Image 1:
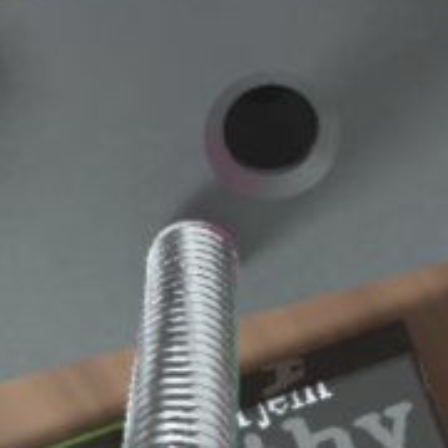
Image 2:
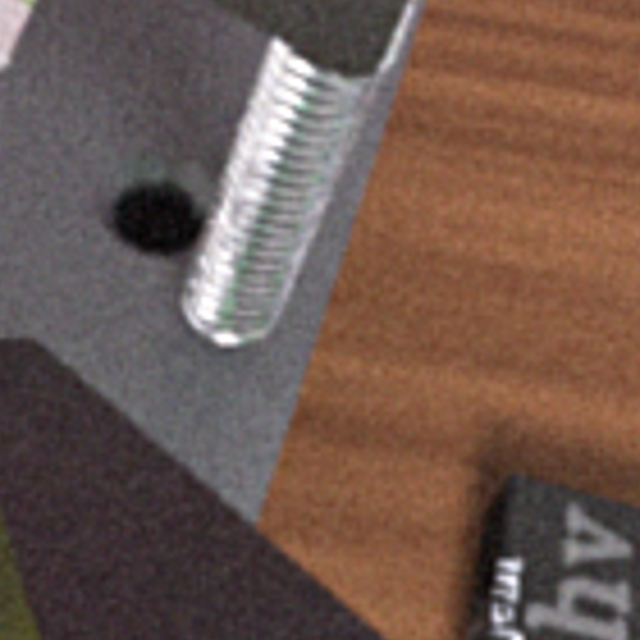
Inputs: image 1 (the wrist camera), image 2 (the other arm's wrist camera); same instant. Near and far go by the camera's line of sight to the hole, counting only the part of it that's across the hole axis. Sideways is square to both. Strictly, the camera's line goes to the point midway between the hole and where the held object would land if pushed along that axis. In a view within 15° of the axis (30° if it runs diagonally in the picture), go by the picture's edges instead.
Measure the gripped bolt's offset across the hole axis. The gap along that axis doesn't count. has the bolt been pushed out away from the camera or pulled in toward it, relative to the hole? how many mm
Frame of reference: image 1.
pushed out away from the camera, 12.6 mm
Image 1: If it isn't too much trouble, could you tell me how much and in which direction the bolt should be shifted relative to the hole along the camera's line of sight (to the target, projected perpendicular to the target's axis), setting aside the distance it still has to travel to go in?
12.6 mm toward the camera
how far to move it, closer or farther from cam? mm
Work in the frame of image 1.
closer, 12.6 mm
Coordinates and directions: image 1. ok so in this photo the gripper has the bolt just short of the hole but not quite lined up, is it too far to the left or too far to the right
too far to the left
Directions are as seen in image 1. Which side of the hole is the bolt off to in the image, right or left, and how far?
Left, 8.8 mm
